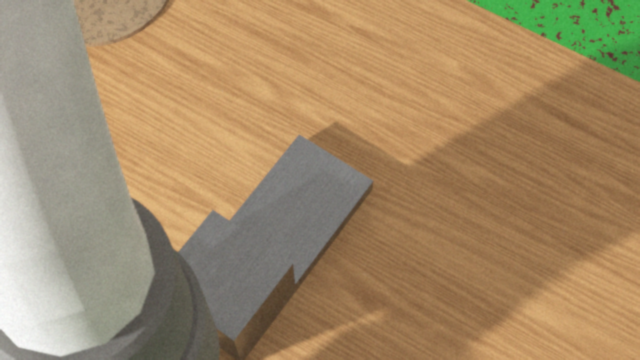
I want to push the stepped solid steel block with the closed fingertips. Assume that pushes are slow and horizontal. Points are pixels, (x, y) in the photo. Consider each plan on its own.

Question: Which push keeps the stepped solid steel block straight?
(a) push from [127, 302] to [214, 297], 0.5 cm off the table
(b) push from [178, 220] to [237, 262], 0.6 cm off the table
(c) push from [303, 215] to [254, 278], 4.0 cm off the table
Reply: (b)

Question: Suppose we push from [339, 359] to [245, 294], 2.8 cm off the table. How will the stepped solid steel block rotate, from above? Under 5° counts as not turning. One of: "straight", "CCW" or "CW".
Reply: CW

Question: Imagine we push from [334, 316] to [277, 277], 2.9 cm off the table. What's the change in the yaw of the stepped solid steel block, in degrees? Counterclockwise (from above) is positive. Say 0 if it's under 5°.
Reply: 0

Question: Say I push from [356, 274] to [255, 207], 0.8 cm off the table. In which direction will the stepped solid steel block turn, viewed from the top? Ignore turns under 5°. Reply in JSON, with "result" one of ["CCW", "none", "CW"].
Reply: {"result": "CCW"}

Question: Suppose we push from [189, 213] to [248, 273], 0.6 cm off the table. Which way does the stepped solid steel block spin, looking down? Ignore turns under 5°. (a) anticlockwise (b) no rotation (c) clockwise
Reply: b

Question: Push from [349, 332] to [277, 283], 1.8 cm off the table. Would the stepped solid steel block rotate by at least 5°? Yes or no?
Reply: No

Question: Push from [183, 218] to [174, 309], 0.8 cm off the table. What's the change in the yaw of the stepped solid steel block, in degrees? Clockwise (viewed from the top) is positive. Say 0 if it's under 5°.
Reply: -14

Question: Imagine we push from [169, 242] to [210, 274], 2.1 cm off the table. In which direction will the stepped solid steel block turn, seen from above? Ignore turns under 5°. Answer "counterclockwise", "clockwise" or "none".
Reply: counterclockwise

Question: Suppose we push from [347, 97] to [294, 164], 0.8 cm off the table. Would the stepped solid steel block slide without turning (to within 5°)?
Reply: Yes.
